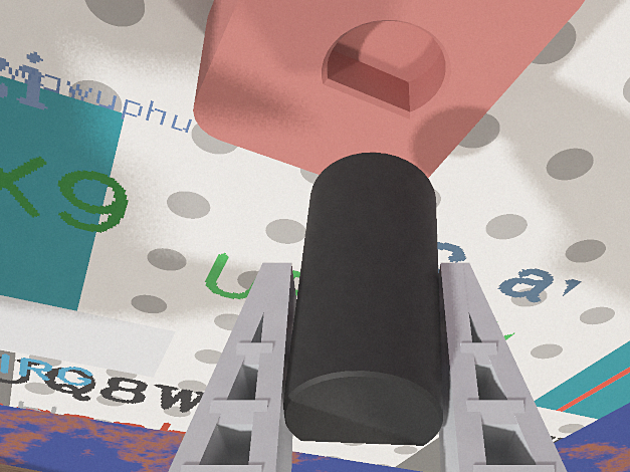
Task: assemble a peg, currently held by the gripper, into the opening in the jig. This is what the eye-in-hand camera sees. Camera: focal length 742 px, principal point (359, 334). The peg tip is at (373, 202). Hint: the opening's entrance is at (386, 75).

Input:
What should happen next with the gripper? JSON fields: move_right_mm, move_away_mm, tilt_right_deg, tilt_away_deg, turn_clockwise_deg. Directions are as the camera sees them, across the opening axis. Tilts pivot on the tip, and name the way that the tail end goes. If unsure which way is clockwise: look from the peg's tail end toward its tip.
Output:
{"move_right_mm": 2.7, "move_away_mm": -4.8, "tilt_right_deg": 2, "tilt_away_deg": 10, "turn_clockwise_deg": 28}
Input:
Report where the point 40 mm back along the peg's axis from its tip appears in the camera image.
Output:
(363, 391)
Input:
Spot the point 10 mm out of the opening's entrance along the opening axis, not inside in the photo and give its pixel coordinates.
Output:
(387, 114)
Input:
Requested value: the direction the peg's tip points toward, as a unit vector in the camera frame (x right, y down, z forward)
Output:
[0.04, -0.77, 0.63]
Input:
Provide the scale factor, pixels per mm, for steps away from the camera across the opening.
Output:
4.3
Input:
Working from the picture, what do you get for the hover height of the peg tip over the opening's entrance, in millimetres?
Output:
26 mm
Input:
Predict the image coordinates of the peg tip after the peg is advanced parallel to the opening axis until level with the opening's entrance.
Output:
(371, 96)
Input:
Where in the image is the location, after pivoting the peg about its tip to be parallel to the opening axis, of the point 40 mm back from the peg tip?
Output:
(375, 414)
